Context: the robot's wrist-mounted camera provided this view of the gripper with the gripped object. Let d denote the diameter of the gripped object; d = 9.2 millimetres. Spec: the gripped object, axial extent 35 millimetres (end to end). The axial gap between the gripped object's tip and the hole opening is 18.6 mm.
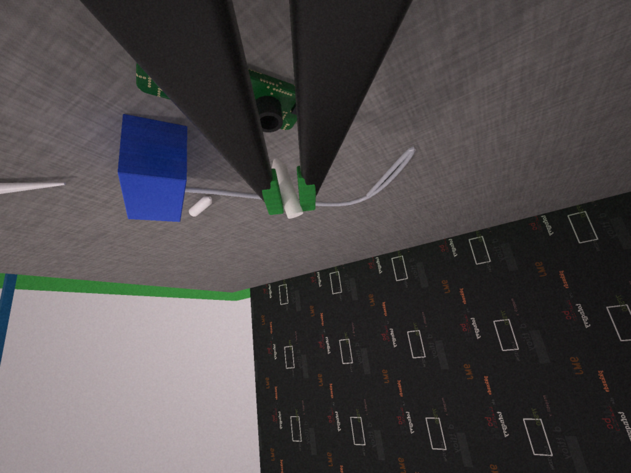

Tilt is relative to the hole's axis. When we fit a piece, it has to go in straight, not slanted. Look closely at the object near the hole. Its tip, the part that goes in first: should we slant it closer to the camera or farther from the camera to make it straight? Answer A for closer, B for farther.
B
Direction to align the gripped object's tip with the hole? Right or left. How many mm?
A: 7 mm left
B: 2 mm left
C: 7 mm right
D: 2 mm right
B
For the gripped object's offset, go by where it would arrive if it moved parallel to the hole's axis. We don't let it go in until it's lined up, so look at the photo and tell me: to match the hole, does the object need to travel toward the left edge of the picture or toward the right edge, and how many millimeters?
Toward the left edge, 2 mm
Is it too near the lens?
No
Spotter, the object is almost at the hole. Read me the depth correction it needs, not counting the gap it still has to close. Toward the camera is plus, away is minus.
+9 mm
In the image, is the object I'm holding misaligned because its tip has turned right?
No
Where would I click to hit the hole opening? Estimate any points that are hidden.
(268, 122)
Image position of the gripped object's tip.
(275, 159)
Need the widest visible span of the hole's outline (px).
20
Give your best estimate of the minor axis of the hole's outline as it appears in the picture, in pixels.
14
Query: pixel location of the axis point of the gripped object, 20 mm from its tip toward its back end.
(287, 191)
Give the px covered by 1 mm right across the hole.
1.8
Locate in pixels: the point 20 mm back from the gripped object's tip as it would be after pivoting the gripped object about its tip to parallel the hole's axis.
(278, 190)
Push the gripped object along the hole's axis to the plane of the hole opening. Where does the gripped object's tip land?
(273, 132)
